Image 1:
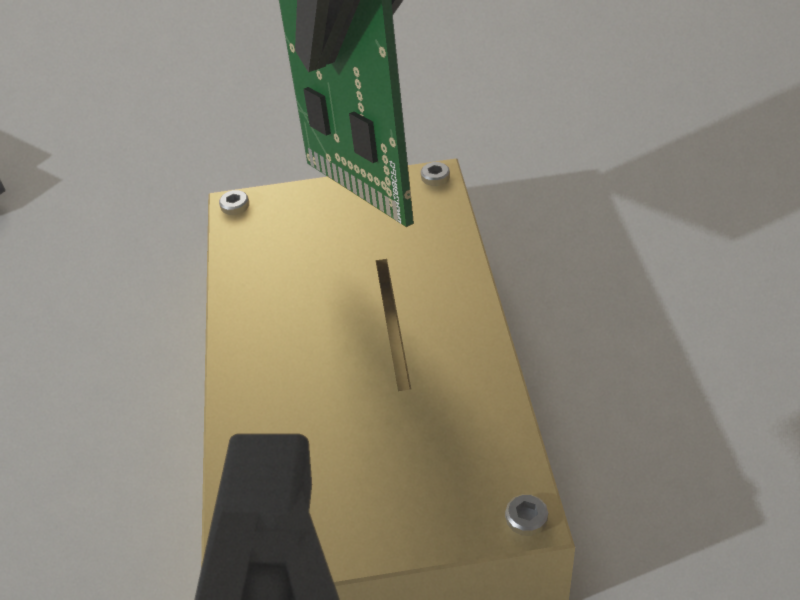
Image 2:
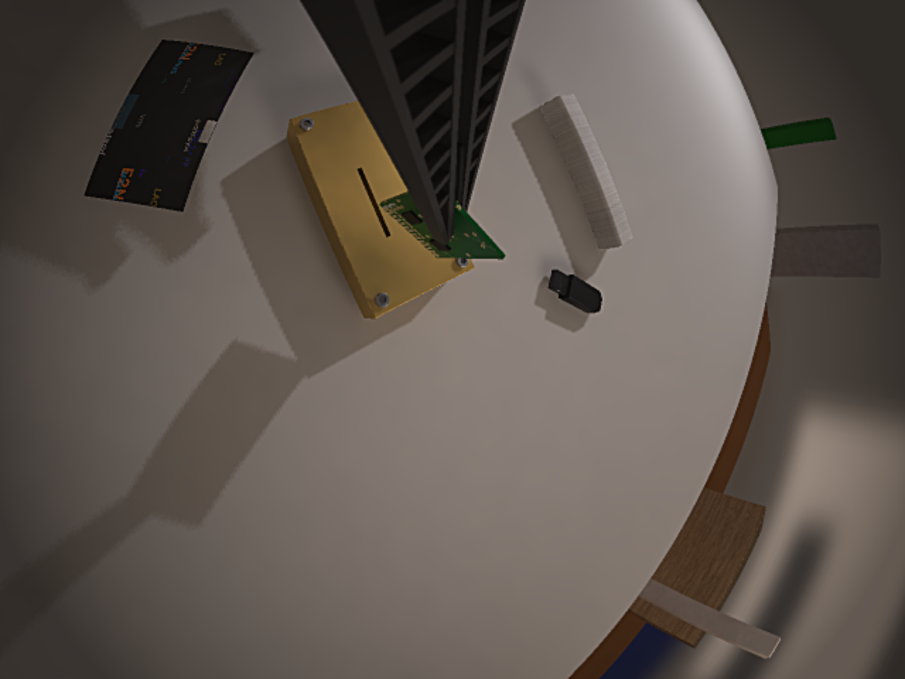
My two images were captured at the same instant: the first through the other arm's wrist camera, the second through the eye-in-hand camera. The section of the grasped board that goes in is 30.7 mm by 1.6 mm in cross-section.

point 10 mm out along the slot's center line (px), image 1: (387, 278)
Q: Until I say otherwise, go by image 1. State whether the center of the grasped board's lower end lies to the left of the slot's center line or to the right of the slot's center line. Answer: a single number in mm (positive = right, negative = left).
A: -3
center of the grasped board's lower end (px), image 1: (357, 192)
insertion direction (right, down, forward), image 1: [0.07, 0.70, 0.71]
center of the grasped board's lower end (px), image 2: (410, 230)
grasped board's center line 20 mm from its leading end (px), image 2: (437, 226)
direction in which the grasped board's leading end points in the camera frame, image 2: [-0.54, -0.20, 0.82]
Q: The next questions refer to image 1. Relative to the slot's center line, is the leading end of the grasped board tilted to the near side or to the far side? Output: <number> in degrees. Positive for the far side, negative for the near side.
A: -9
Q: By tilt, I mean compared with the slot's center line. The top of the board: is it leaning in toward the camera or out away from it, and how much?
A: Out away from the camera, 9 degrees
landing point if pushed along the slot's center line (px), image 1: (365, 254)
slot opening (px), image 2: (373, 201)
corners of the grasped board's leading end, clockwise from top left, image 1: (307, 164), (314, 161), (414, 224), (406, 228)
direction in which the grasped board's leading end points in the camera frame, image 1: [0.10, 0.80, 0.59]
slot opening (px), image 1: (392, 320)
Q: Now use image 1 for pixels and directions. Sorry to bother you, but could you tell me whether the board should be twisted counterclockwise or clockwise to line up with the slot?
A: Clockwise
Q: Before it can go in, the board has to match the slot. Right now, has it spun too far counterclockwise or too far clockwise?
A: counterclockwise
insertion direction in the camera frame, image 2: [-0.49, -0.06, 0.87]
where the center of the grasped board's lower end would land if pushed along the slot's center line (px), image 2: (396, 238)
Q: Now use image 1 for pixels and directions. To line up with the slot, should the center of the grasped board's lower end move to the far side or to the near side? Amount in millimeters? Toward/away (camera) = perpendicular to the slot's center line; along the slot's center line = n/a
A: 17 mm to the near side
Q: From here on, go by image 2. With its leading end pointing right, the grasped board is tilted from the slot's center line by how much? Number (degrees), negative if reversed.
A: -4
